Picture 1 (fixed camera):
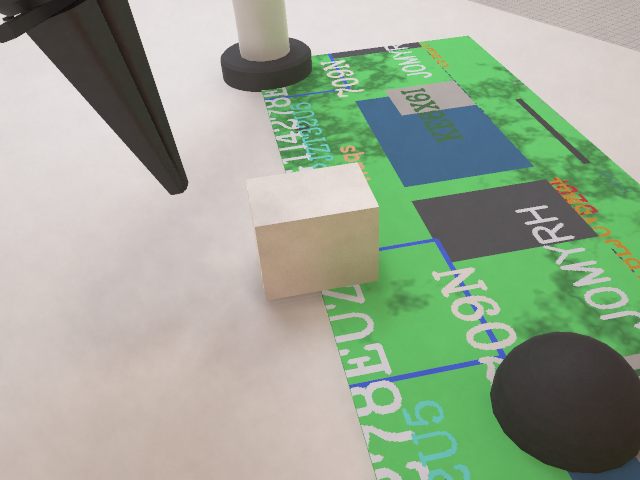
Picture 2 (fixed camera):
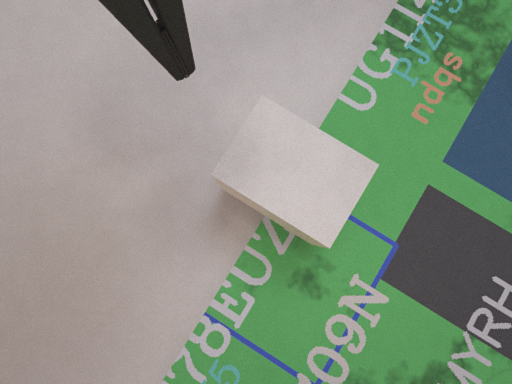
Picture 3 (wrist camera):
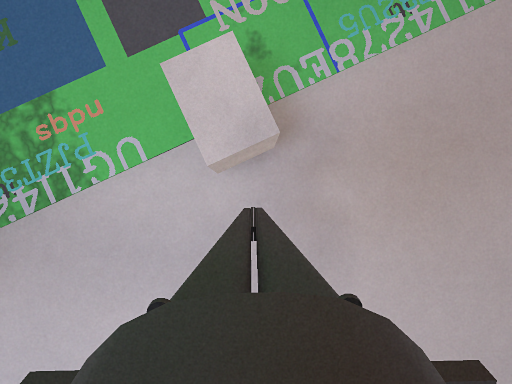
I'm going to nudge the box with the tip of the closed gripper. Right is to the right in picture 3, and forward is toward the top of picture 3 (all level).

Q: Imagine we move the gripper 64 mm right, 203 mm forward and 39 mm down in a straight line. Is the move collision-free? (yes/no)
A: no
